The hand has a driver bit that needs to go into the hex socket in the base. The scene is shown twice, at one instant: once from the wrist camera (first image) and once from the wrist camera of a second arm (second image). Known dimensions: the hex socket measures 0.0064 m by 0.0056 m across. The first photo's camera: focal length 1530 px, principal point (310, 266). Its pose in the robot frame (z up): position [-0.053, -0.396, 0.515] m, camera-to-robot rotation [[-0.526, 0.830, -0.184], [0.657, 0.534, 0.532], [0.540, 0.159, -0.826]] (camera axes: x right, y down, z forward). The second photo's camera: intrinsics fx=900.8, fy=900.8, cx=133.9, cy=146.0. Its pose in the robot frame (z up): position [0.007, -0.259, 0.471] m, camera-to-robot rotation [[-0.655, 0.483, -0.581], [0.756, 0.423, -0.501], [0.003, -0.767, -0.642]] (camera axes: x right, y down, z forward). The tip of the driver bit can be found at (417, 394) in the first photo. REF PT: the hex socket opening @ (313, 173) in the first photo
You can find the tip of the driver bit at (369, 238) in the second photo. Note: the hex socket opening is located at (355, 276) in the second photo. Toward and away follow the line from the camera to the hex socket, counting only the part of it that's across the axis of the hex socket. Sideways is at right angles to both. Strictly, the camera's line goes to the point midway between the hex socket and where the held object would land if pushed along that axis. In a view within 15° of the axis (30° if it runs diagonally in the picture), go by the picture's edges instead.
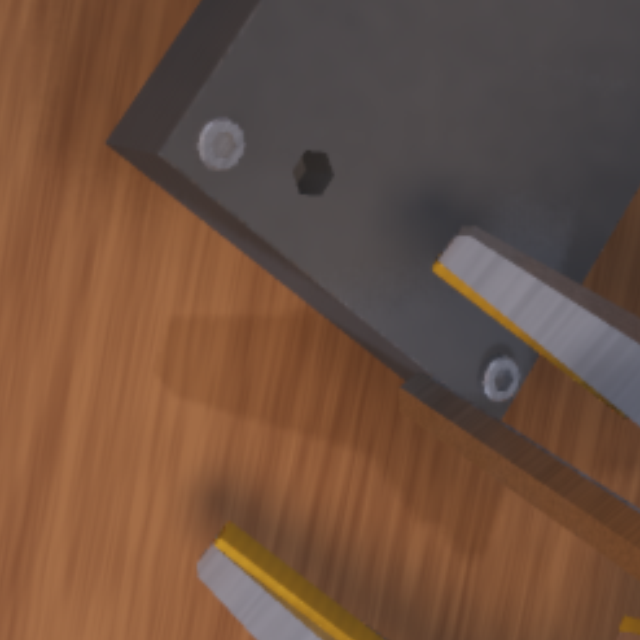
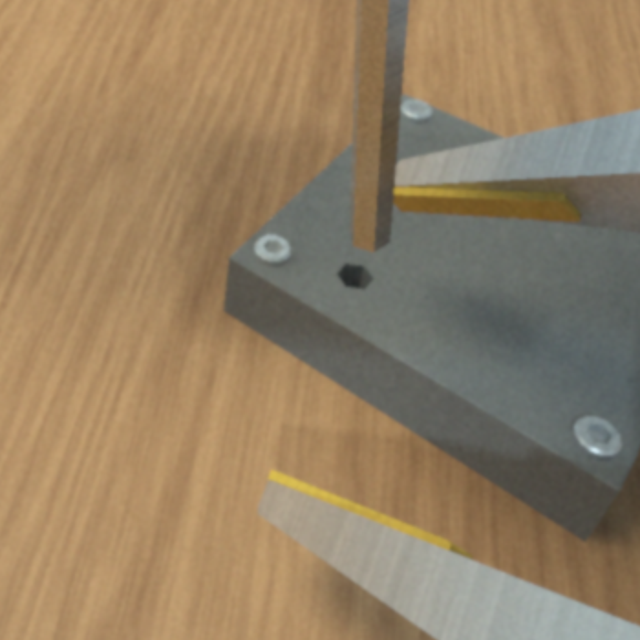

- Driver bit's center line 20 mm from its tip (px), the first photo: (512, 458)
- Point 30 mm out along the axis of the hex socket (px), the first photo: (460, 202)
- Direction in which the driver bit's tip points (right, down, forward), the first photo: [-0.41, -0.24, 0.88]
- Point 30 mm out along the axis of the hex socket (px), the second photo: (386, 144)
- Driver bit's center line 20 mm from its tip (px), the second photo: (375, 130)
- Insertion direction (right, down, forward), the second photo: [0.00, 0.77, 0.64]
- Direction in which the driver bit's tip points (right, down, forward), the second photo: [0.14, 0.71, 0.69]
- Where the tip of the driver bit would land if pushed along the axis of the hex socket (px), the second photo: (336, 375)
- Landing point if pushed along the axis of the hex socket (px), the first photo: (273, 339)
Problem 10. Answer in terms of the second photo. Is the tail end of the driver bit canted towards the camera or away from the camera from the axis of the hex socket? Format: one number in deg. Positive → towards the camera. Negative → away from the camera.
7
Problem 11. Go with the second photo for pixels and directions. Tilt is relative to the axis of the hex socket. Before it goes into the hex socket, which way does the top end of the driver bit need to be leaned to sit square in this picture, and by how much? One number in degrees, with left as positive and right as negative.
-7°
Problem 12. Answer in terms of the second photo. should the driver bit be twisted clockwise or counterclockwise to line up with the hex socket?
counterclockwise
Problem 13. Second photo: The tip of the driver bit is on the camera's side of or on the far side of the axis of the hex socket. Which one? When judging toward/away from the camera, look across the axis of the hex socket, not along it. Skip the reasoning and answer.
Camera's side
